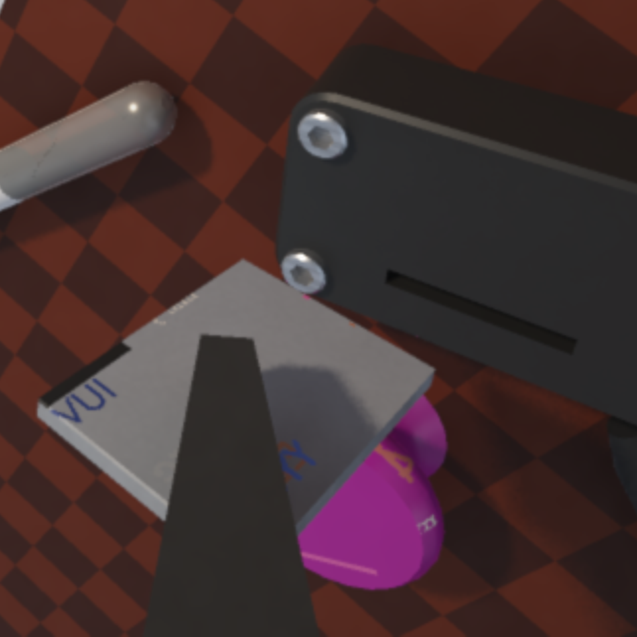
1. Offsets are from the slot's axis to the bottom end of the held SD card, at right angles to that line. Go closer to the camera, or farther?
Farther.
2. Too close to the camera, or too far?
Too close.
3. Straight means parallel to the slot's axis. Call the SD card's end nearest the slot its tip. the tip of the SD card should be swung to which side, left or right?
left
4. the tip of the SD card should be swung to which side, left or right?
left
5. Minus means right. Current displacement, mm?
14.4 mm
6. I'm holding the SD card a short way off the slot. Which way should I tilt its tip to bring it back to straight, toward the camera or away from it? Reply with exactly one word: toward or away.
toward
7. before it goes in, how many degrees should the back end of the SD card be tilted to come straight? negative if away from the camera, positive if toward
-6.4°
